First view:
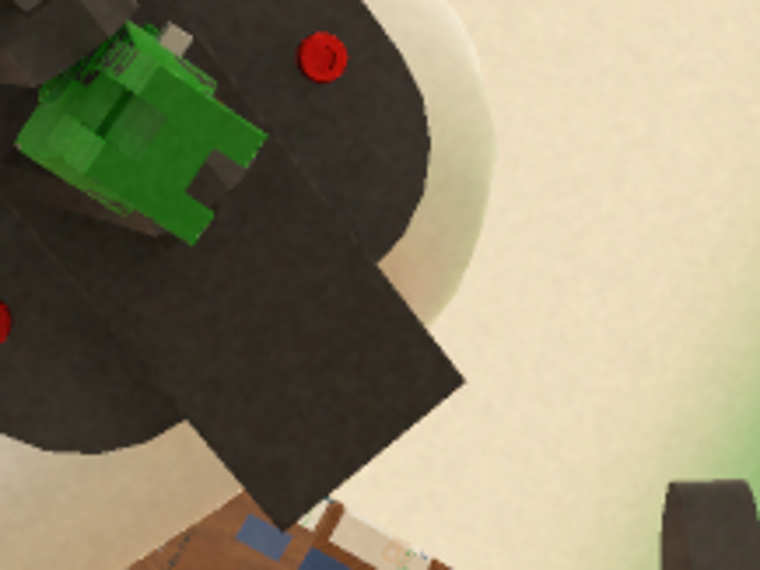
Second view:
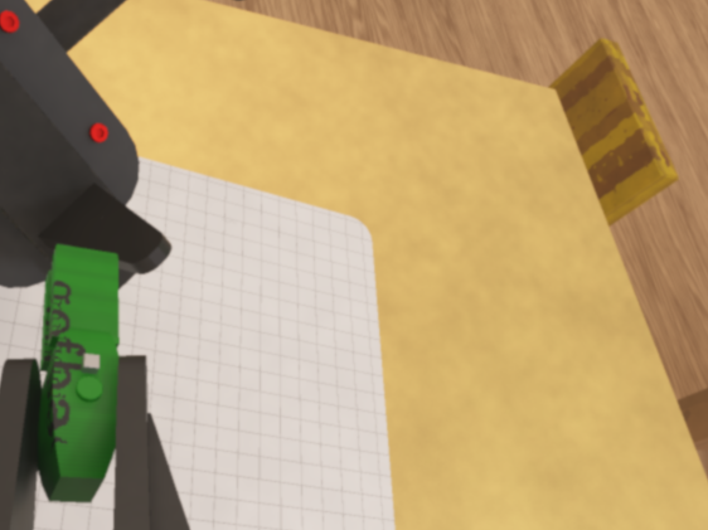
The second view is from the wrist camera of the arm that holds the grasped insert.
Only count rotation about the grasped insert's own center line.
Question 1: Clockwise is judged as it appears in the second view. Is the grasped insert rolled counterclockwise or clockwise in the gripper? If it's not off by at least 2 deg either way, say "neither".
Clockwise
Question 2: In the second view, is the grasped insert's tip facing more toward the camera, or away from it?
Away
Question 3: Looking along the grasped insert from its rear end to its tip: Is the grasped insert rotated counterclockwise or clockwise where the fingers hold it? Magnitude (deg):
18 deg clockwise
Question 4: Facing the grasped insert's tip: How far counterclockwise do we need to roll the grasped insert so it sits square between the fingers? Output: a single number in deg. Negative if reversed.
-18
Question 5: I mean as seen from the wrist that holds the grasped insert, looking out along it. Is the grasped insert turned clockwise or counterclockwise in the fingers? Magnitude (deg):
18 deg clockwise
